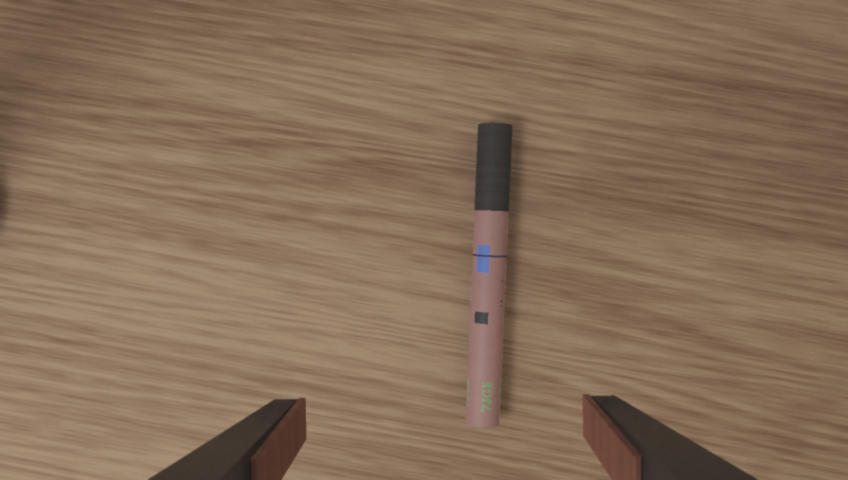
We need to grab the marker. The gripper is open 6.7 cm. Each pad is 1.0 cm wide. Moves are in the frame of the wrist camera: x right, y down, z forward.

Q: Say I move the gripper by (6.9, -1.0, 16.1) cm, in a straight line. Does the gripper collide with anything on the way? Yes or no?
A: Yes
